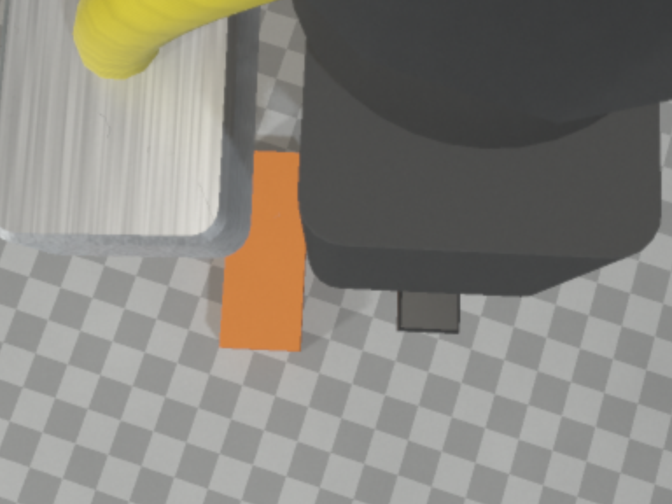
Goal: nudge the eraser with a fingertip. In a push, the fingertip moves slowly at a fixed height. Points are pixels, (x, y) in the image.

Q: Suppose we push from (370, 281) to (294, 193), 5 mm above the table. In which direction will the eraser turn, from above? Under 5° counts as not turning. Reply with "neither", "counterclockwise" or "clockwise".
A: counterclockwise
